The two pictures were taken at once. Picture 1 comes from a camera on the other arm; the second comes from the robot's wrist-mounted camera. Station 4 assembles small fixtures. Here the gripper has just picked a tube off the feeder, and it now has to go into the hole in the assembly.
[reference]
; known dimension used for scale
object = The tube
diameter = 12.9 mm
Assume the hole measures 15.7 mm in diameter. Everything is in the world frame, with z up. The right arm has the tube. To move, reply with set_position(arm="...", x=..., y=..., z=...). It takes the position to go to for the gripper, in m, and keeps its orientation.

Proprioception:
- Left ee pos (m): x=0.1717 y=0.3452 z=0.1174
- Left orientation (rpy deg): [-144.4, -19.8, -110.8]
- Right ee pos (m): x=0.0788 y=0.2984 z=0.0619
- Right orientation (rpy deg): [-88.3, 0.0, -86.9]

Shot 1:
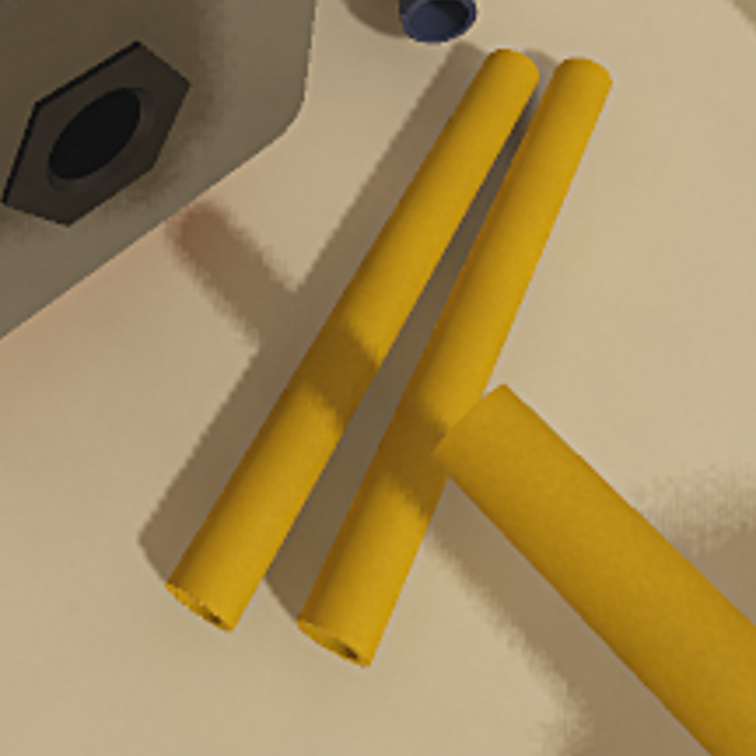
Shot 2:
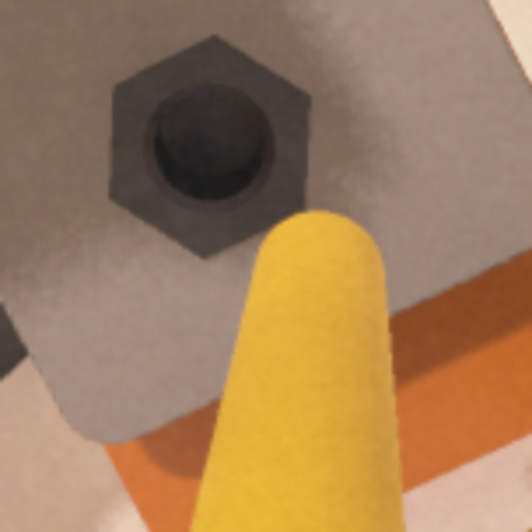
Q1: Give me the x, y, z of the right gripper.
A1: x=0.0788 y=0.2984 z=0.0619

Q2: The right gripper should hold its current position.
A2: set_position(arm="right", x=0.0788, y=0.2984, z=0.0619)
